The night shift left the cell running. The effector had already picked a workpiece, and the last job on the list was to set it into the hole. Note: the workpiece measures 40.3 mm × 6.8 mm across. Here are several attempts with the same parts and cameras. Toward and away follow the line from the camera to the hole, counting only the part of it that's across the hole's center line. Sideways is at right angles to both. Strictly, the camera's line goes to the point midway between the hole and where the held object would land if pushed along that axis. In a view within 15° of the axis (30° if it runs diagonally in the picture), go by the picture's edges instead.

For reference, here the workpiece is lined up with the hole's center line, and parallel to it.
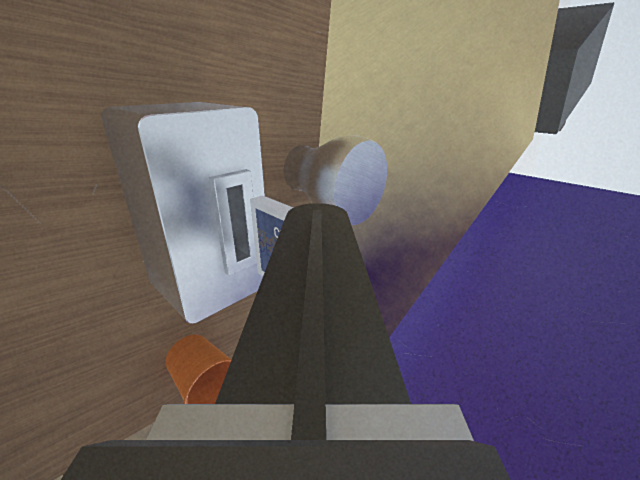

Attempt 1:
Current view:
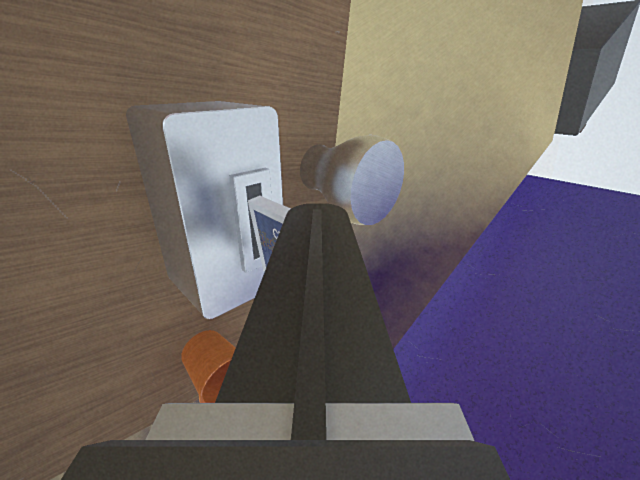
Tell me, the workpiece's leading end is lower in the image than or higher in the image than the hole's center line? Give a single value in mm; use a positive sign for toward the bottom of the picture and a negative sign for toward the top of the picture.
4
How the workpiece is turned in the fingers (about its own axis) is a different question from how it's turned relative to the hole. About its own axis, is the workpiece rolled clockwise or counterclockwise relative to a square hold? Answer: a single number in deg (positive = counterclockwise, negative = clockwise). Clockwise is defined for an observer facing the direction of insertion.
6
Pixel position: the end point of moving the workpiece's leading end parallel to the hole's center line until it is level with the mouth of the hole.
(247, 227)

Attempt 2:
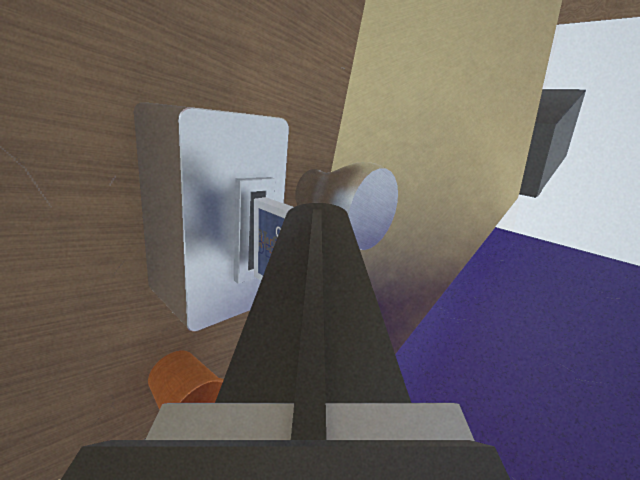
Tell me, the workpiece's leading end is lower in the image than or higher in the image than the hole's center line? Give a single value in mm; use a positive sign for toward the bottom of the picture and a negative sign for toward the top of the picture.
2
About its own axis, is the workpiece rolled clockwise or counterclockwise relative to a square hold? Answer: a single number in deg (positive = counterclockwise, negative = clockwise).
-8
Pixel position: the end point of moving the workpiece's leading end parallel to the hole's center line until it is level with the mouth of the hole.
(250, 233)

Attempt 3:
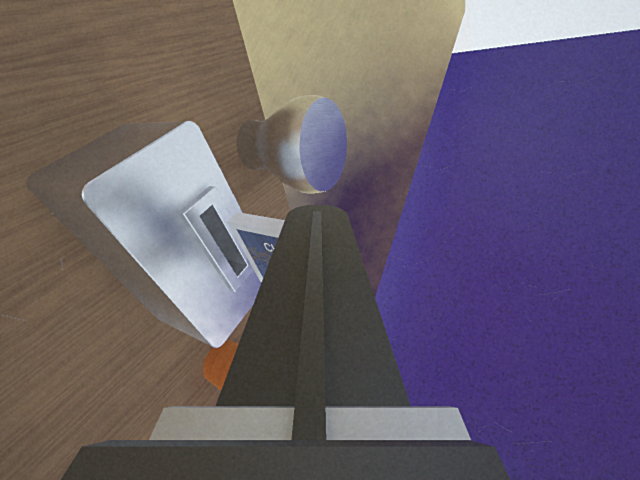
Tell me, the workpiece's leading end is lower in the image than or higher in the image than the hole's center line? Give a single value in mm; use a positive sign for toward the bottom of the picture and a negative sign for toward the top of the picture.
0
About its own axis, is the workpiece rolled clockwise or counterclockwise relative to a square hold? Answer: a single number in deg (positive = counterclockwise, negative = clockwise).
19
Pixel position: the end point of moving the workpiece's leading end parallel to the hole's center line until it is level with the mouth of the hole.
(225, 243)

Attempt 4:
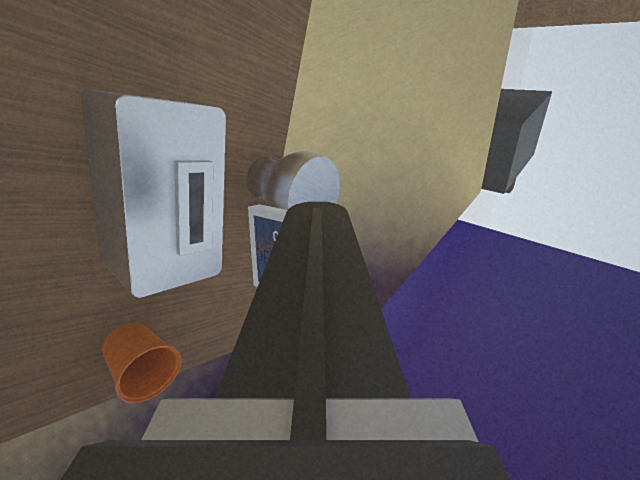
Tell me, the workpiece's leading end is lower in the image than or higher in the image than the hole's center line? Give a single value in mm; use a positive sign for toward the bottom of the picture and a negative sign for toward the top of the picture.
2
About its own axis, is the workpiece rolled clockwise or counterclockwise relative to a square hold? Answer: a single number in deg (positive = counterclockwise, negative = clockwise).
-7
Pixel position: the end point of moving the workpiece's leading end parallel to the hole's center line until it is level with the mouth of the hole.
(200, 215)

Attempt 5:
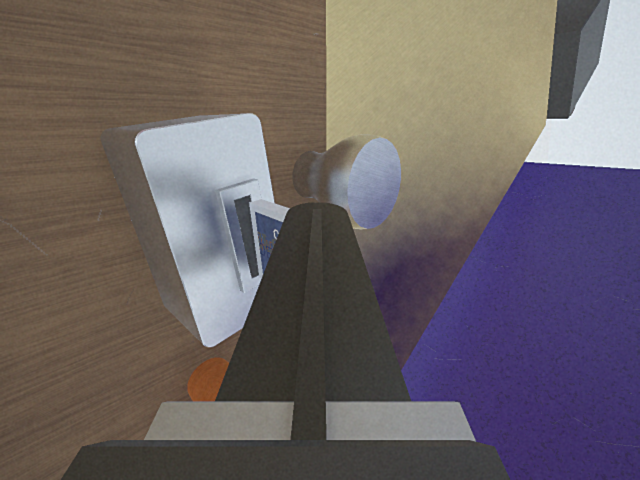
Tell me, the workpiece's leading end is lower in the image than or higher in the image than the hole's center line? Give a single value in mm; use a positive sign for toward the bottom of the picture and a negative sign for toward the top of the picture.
-1
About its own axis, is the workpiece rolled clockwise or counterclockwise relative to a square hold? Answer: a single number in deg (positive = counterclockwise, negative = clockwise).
0
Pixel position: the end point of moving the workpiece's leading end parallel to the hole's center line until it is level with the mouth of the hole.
(256, 237)

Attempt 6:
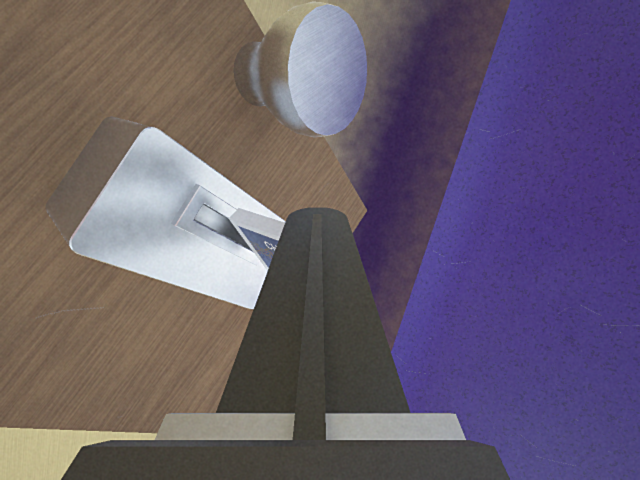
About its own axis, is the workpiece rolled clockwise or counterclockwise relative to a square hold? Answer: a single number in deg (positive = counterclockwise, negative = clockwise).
27
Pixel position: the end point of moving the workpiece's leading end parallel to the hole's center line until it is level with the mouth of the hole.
(237, 232)

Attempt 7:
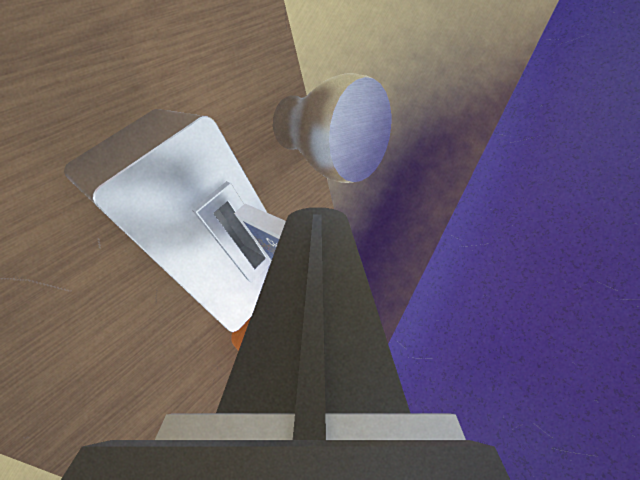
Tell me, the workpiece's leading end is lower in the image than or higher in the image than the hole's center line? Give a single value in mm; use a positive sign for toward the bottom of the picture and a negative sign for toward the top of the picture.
-5
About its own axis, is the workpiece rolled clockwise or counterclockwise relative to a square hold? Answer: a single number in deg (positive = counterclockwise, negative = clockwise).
28
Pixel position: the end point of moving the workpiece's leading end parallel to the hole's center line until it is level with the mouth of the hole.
(249, 231)
